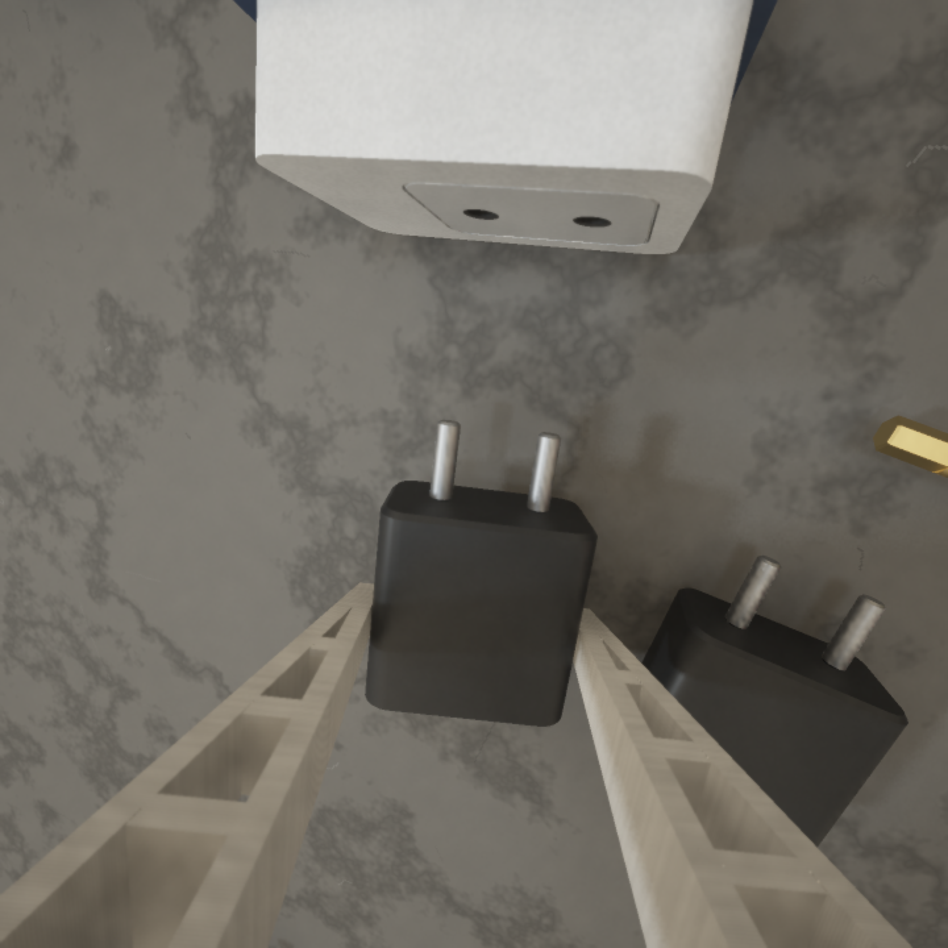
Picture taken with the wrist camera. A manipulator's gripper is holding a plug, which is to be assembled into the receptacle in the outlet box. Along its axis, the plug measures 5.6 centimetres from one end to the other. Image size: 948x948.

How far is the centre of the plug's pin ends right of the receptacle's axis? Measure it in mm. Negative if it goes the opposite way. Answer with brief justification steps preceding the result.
Tip at [500, 427], receptacle at [535, 218]
Gap along the axis ≈ 36.0 mm
Pushed straight in, it lands at [529, 217]
Its miss has a component of 5.6 px left
Scale that way ≈ 5.93 px/mm
Offset = 5.6 / 5.93 = 0.9 mm
=> -0.9

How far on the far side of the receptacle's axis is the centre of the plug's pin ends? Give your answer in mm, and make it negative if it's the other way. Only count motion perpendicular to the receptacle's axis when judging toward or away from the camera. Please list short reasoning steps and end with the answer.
Tip at [500, 427], receptacle at [535, 218]
Gap along the axis ≈ 36.0 mm
Pushed straight in, it lands at [529, 217]
Its miss has a component of 0.1 px farther from the camera
Scale that way ≈ 1.56 px/mm
Offset = 0.1 / 1.56 = 0.1 mm
=> +0.1

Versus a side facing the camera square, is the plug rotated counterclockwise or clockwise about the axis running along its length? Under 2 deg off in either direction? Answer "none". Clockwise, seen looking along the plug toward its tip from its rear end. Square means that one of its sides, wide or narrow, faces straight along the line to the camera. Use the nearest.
clockwise

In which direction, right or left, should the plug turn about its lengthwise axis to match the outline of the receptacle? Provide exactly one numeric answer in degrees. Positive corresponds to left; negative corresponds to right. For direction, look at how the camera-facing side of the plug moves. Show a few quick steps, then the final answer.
Across its tip, its midline runs from [438, 419] to [561, 435]
Matched to the receptacle, that would run from [441, 417] to [561, 438]
So it's rolled about 16° right
=> +16
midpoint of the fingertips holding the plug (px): [474, 606]
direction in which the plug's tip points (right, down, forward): [0.13, -0.96, -0.25]
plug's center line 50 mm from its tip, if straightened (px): [467, 659]
